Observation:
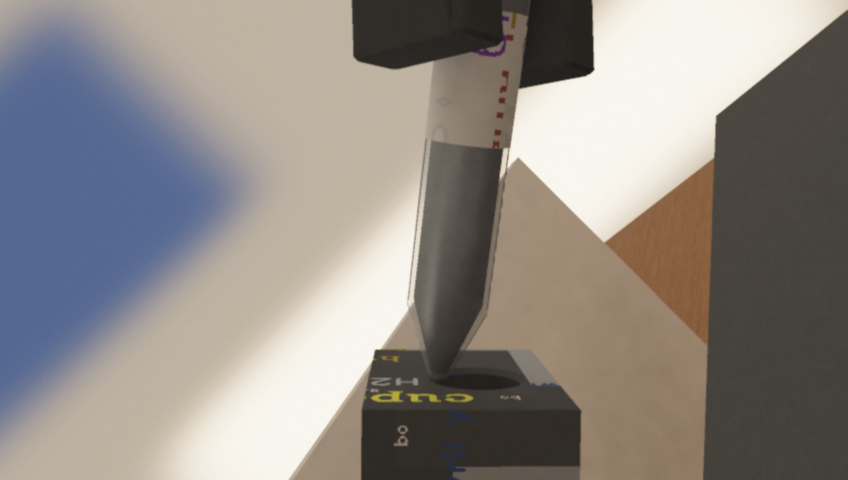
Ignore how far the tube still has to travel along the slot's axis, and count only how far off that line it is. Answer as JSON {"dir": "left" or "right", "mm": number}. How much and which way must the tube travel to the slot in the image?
{"dir": "right", "mm": 5.3}

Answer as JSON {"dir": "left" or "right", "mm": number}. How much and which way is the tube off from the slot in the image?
{"dir": "left", "mm": 5.3}

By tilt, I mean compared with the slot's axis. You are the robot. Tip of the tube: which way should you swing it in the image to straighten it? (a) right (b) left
a

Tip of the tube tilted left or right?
Left

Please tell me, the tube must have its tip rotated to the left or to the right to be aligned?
To the right.

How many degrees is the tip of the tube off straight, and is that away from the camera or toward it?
9°, away from the camera

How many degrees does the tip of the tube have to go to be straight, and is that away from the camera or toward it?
9°, toward the camera

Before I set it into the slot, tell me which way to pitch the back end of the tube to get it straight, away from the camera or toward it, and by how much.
Away from the camera by 9°

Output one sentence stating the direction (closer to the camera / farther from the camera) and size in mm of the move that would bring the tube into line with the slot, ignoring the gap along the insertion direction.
Move it 1.1 mm farther from the camera.

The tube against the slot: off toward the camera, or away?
toward the camera

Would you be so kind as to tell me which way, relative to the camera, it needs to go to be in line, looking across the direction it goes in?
Away from the camera
